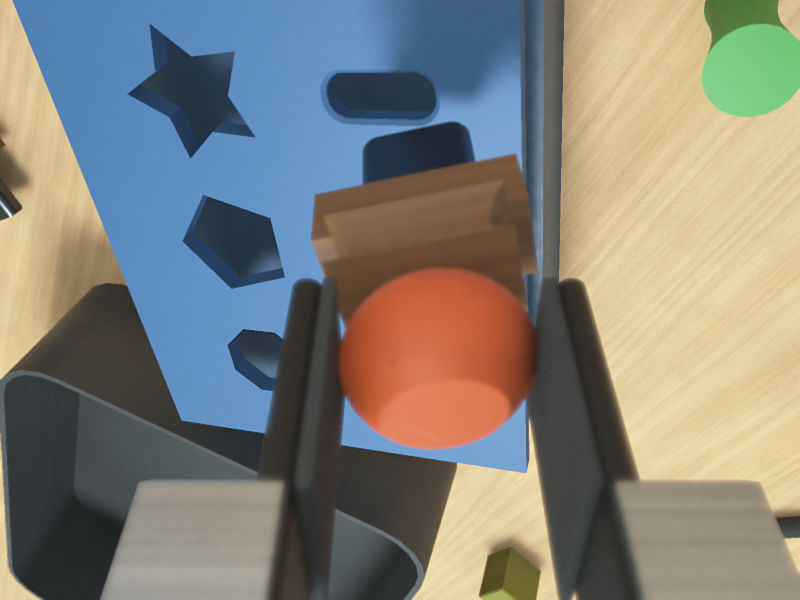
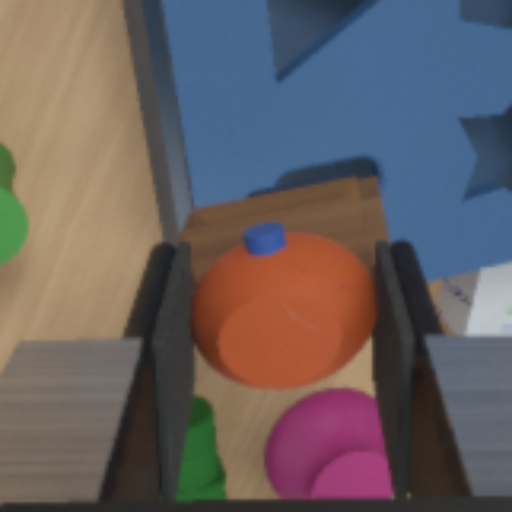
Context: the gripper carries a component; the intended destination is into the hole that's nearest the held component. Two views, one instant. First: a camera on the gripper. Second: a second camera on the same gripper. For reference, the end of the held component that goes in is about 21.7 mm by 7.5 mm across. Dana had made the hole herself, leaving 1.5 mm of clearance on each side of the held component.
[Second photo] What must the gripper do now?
Tilt the component's tail end 19° right and 3° down in the image, pivoting on its tip. Roll it 5° clockwise, as seen from its tail end. Shift the component 12 mm right and 3 mm down in the image. Then guide it straight in.
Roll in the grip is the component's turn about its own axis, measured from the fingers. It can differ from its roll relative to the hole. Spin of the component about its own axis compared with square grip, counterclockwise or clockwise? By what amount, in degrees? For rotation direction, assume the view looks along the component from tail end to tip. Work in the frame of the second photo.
Counterclockwise, 12°
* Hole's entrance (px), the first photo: (378, 98)
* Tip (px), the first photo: (416, 144)
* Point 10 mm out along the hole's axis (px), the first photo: (363, 117)
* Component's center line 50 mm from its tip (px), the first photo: (433, 316)
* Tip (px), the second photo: (295, 199)
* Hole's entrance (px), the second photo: (329, 188)
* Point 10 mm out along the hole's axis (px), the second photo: (344, 202)
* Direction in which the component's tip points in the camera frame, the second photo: [0.03, -0.31, 0.95]
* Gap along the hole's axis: 13 mm
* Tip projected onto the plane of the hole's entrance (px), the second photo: (278, 180)
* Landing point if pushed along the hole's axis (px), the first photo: (432, 117)
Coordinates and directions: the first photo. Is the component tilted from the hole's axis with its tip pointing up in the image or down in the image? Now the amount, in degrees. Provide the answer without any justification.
Up, 3°
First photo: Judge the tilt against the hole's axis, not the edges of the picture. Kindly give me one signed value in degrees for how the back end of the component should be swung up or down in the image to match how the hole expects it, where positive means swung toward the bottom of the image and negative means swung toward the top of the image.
-3°
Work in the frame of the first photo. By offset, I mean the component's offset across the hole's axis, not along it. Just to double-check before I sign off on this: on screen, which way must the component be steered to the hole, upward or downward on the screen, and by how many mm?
Upward, 3 mm
